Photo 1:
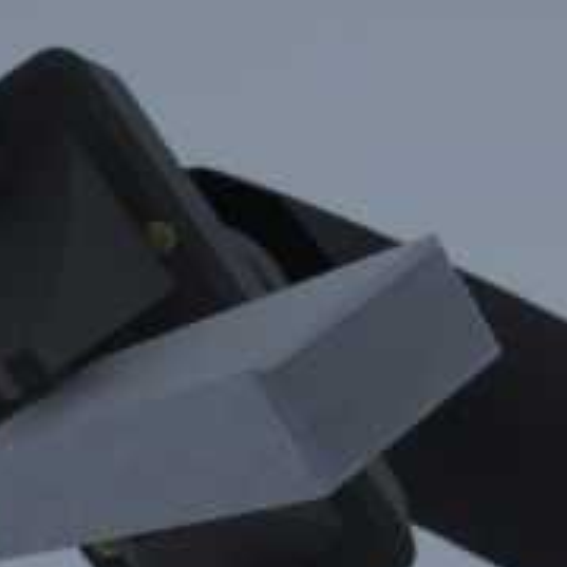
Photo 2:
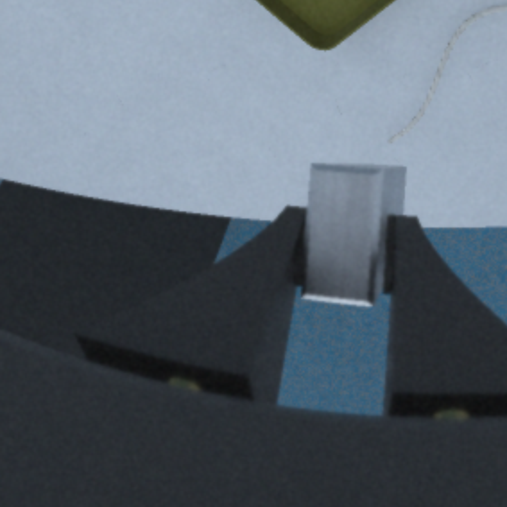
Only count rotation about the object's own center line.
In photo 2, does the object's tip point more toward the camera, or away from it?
away

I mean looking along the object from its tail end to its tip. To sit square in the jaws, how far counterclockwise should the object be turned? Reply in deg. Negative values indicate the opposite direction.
0
